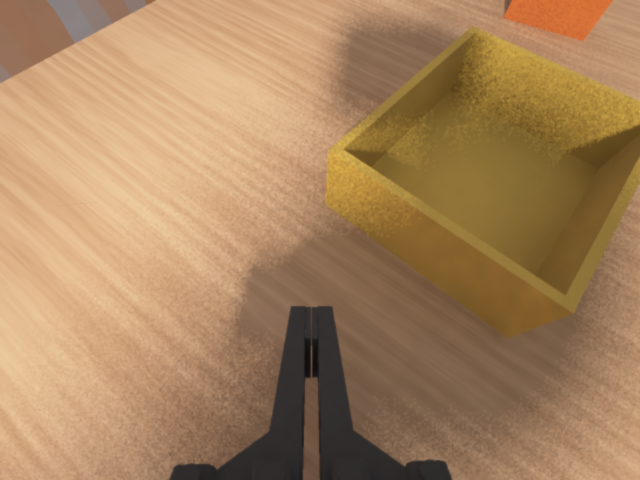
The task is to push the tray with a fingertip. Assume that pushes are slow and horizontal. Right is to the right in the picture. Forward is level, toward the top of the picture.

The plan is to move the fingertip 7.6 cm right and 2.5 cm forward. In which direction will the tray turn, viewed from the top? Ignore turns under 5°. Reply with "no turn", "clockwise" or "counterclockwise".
counterclockwise
